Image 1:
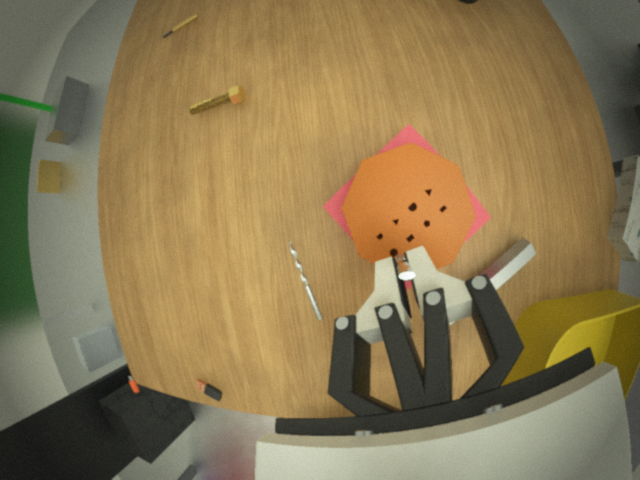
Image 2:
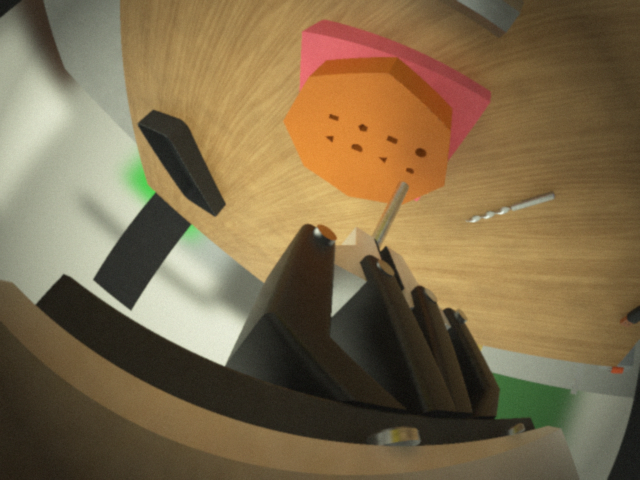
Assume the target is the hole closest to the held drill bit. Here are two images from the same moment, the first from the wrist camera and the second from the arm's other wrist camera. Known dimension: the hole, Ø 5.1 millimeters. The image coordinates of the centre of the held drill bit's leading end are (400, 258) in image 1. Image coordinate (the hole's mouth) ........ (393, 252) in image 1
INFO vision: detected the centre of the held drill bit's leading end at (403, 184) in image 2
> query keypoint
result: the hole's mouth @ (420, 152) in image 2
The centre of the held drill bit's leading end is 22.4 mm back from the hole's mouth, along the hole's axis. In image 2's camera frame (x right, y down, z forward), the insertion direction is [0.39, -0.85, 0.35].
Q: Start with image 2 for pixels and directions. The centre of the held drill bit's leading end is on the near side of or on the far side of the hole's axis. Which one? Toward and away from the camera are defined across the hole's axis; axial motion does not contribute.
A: Near side
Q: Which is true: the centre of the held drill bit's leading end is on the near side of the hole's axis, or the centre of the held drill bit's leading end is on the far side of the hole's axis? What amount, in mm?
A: Near side, 2 mm
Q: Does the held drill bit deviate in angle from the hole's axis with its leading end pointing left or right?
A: Right
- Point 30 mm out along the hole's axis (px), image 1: (392, 264)
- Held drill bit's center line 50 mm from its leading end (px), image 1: (404, 269)
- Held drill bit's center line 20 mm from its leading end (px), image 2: (382, 229)
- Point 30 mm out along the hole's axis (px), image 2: (406, 206)
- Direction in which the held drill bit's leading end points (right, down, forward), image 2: [0.49, -0.83, 0.25]
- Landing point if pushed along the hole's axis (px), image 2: (414, 146)
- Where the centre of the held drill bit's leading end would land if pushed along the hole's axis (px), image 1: (399, 250)
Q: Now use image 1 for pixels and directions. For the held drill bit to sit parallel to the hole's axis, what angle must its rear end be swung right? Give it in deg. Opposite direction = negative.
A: 0
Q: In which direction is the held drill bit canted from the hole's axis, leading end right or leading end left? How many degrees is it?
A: 0°
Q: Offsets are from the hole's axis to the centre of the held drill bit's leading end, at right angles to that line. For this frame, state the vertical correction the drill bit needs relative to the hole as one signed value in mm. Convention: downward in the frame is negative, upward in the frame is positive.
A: -1 mm
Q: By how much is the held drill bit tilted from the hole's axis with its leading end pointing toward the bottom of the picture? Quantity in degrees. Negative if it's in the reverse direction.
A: 8
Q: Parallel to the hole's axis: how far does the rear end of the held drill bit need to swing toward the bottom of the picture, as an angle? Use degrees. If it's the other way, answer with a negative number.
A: 8
